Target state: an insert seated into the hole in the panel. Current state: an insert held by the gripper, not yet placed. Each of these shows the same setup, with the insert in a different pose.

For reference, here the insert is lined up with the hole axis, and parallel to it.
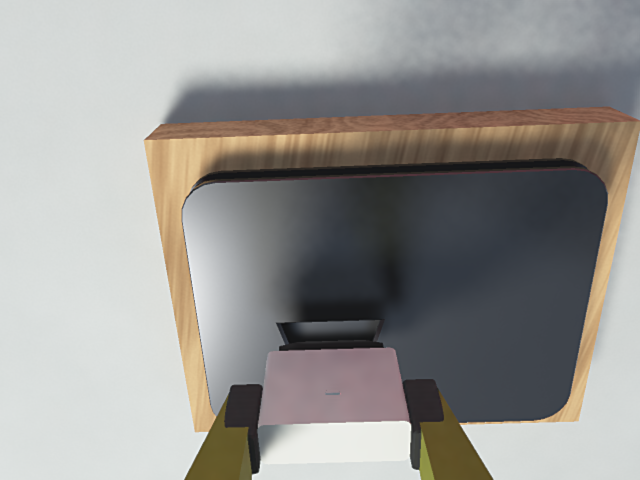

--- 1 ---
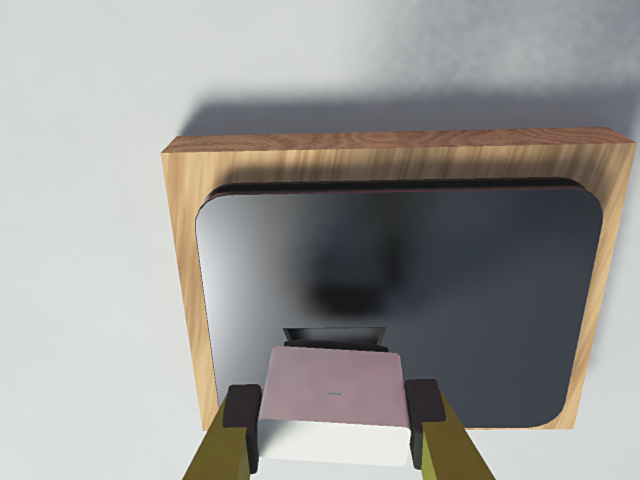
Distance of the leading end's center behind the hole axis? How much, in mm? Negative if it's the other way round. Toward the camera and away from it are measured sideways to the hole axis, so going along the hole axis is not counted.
-6.4
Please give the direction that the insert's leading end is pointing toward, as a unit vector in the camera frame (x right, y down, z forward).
[0.05, -0.42, 0.90]

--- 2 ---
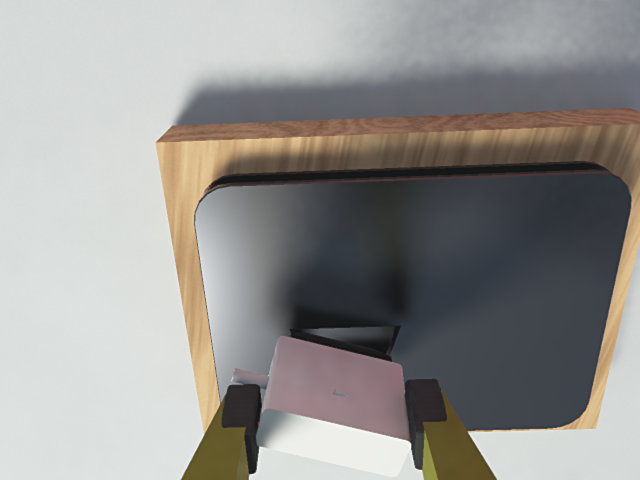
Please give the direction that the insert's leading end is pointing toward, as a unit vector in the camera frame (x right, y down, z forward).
[0.06, -0.44, 0.90]

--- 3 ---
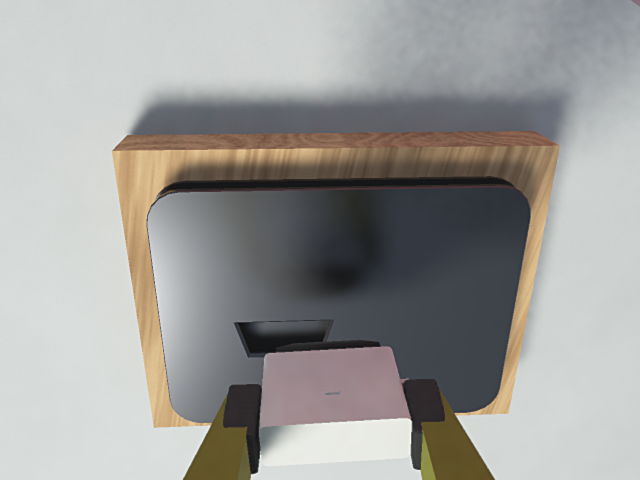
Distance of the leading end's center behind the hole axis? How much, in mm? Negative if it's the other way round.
-7.2
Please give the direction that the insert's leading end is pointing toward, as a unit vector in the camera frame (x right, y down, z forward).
[-0.04, -0.42, 0.91]

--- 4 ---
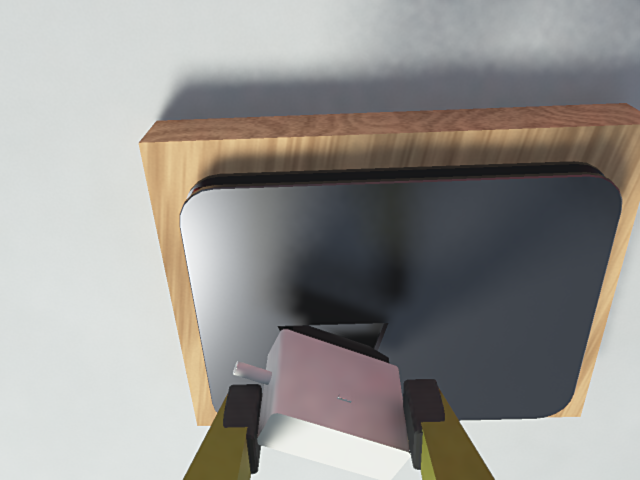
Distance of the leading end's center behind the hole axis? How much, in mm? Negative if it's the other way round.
-2.4
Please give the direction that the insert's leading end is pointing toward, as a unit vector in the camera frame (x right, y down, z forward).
[0.02, -0.54, 0.84]

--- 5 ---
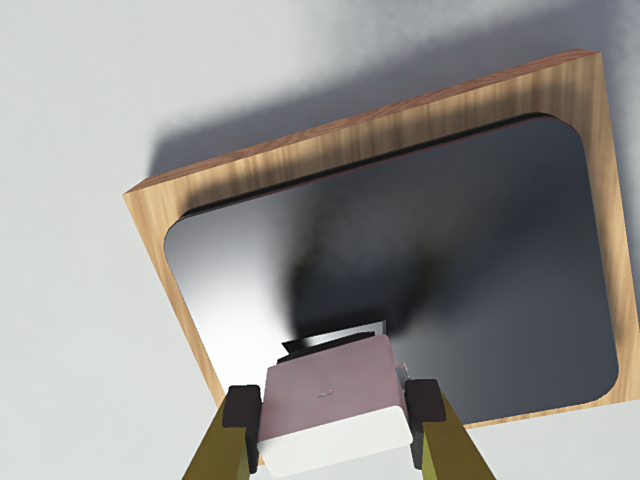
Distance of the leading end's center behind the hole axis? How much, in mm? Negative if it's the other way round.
-0.7
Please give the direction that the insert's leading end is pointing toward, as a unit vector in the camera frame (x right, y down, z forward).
[0.00, -0.43, 0.91]

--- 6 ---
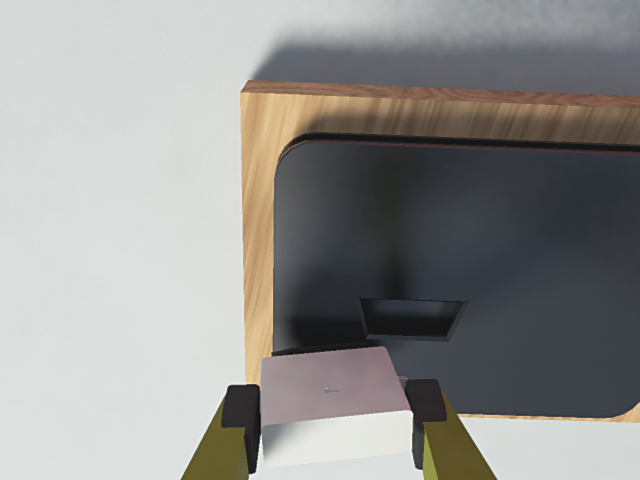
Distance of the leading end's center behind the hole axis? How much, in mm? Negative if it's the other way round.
+8.0
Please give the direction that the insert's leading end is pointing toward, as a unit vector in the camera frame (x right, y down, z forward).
[-0.10, -0.35, 0.93]

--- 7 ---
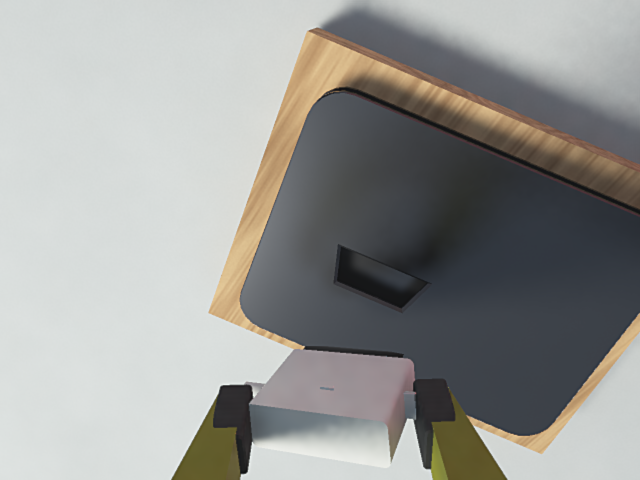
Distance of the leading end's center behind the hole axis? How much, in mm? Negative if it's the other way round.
+14.6
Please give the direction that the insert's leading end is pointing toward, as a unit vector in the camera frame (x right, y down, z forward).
[0.36, -0.30, 0.88]
